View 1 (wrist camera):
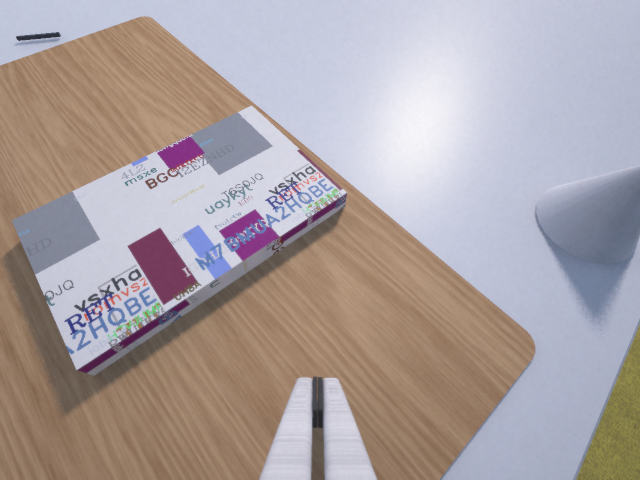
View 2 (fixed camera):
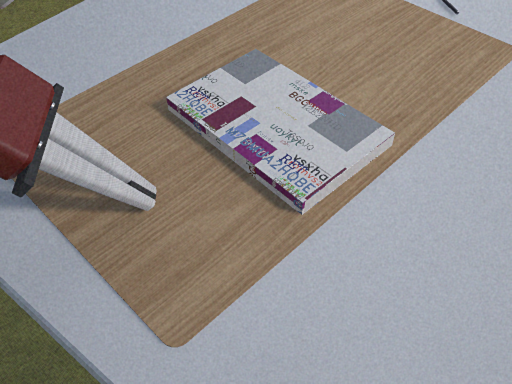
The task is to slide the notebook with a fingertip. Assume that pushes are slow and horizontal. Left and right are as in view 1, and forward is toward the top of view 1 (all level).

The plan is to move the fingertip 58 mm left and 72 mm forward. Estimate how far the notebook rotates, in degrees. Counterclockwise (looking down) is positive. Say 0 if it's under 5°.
0

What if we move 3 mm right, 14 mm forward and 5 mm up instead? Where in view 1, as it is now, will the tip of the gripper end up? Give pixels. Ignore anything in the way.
(323, 349)

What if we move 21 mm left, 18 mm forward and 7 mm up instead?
(270, 338)

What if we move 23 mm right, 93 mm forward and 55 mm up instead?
(370, 139)
